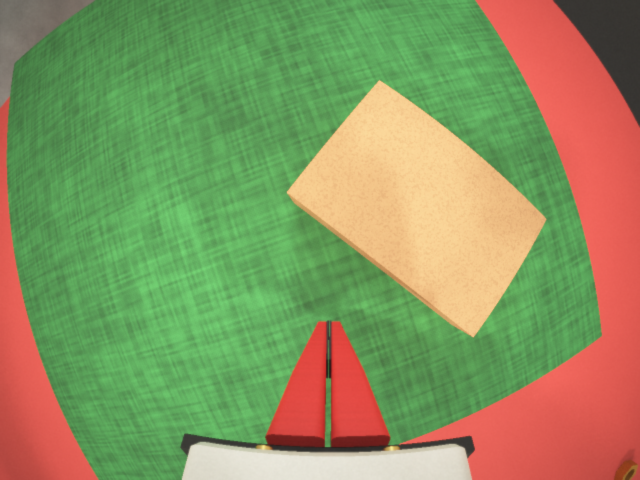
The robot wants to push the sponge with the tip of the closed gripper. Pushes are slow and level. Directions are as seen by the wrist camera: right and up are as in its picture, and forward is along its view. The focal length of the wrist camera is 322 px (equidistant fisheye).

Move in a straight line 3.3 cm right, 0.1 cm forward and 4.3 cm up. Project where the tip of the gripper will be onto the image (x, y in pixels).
[409, 227]

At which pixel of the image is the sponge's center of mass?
[422, 209]

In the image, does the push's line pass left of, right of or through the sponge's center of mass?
Through it

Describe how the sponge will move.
It slides along with almost no turn.
